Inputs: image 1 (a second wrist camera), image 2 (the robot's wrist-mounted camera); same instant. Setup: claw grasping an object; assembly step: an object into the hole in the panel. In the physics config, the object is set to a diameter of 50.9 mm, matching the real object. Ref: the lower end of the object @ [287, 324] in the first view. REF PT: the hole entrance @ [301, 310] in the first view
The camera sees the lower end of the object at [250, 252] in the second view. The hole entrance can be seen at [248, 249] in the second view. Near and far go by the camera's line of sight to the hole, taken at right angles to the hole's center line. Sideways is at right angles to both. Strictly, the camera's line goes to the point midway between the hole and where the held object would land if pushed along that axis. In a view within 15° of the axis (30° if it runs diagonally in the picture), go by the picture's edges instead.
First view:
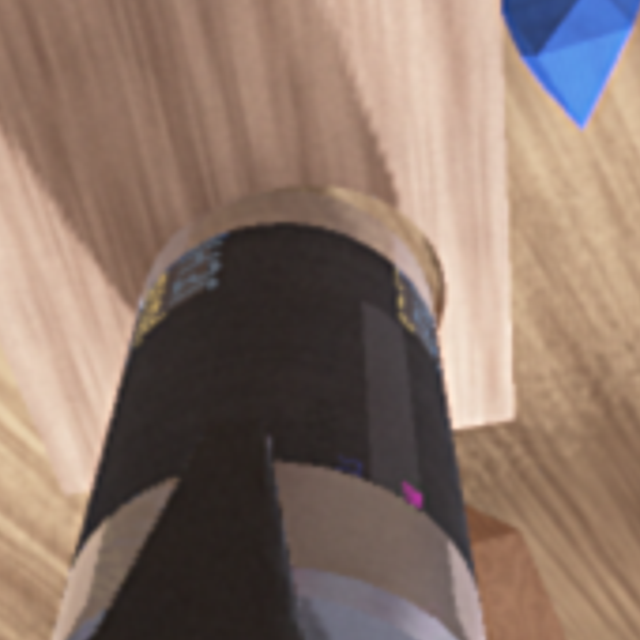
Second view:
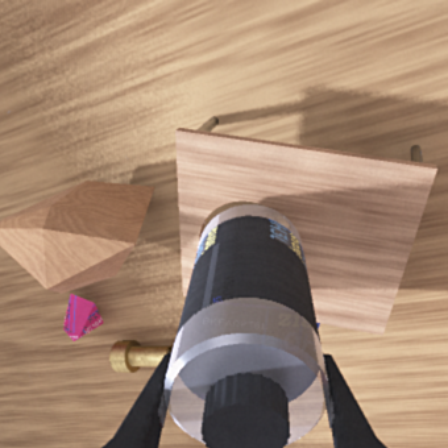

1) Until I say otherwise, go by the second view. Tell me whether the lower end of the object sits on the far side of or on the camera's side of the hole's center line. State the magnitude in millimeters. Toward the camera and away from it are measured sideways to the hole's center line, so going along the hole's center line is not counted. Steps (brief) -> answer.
The second view: leading end at [250, 252], hole at [248, 249]
The first view: leading end at [287, 324], hole at [301, 310]
Let g be the gap along the axis, d the offset away from the second view's camera, and s the offset to the right in the second view
s ≈ 1.7 mm
In the second view it looks 0.7 mm out along the axis: 0.54 g + 0.84 d - 0.01 s = 0.7
In the first view it looks -2.7 mm across the axis (right is positive): 0.95 d + 0.3 s = -2.7
Solving: g = 6.6 mm, d = -3.4 mm
Final answer: 3.4 mm to the camera's side

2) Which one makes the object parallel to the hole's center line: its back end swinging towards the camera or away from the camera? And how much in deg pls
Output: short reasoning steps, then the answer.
Leading end at [250, 252]
50 mm back along its center line: [249, 309]
If it were straight, that would be at [221, 313]
The difference has a component of 13.4 px towards the camera
At about 1.88 px/mm, that's 13.4 / 1.88 = 7.1 mm
Its back end leans asin(7.1 / 50) = 8° that way, so its leading end points away from the camera
Final answer: 8 deg away

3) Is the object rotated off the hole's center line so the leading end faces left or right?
left

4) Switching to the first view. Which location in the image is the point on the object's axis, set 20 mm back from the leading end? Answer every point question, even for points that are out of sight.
[284, 382]

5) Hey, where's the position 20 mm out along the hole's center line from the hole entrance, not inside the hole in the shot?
[312, 385]

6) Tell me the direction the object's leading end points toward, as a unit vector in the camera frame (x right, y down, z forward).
[0.00, -0.57, 0.82]

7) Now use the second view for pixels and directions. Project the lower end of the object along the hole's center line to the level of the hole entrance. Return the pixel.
[254, 246]

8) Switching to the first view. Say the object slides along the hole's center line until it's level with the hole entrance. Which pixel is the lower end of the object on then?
[284, 301]

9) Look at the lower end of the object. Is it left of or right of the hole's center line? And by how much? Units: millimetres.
2.8 mm left
